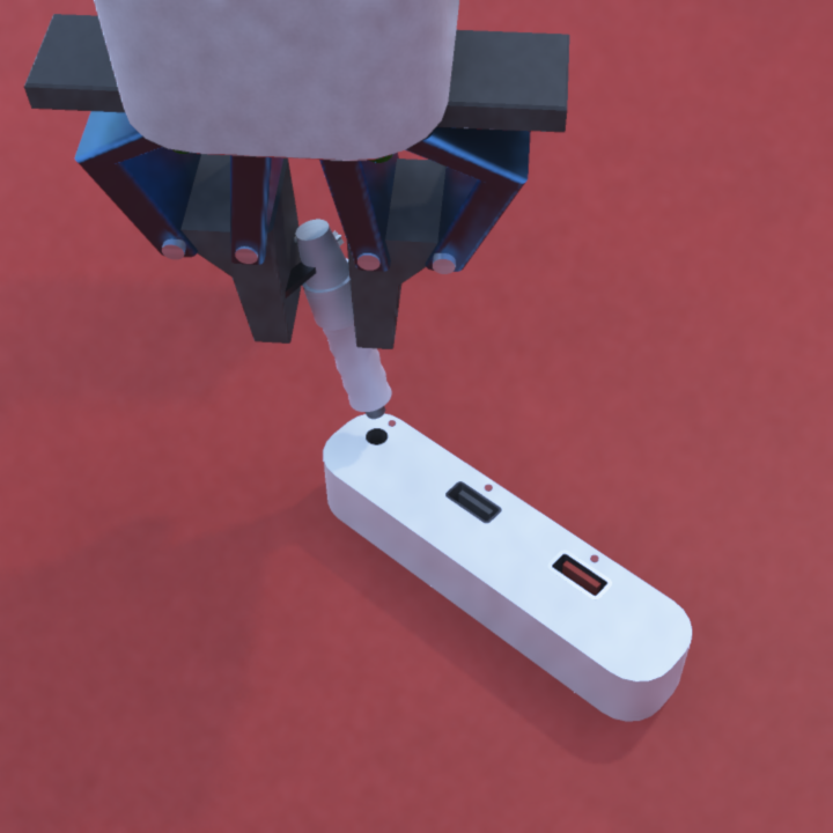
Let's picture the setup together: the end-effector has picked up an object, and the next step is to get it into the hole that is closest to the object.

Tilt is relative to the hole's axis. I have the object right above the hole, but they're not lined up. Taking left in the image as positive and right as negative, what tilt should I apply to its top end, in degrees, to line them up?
-12°
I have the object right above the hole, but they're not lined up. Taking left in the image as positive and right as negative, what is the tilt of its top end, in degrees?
12°
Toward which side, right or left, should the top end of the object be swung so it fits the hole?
right
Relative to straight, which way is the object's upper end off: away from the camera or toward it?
Its upper end is off away from the camera.
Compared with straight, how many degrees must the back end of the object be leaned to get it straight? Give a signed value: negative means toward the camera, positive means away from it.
-5°
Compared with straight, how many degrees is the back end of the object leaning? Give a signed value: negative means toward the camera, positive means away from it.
+5°
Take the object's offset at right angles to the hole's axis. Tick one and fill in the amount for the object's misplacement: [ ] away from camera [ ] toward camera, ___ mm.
Away from camera, 1.3 mm
